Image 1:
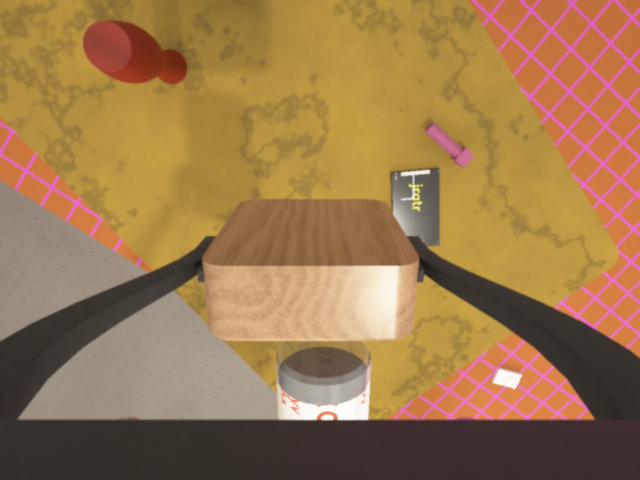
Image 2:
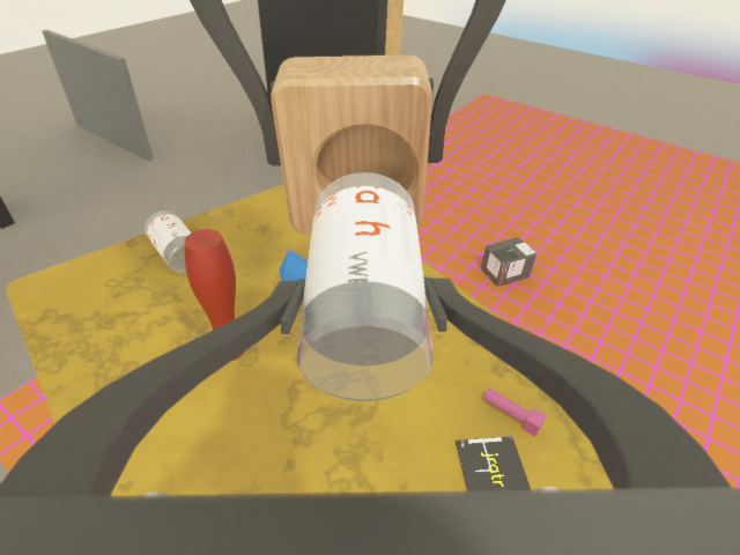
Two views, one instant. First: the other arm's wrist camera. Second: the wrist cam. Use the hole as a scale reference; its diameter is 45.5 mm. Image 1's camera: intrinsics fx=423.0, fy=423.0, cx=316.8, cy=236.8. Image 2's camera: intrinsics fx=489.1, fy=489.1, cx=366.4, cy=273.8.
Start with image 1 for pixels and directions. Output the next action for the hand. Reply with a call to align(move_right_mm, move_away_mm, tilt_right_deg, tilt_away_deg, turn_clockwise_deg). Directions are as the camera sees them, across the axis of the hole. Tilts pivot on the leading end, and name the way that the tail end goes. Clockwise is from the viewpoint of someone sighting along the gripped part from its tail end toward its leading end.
align(0.1, 0.9, 0, 0, 0)
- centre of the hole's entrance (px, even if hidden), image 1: (324, 284)
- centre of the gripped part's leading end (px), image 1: (323, 350)
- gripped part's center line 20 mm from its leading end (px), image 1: (323, 389)
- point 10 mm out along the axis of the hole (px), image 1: (324, 306)
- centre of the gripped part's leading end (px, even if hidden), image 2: (364, 213)
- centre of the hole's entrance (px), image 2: (364, 174)
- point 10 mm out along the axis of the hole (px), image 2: (364, 186)
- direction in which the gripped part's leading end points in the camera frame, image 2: [0.00, -0.68, 0.73]
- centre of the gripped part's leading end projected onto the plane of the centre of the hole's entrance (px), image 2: (364, 172)
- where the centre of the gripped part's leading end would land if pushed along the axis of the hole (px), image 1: (323, 285)
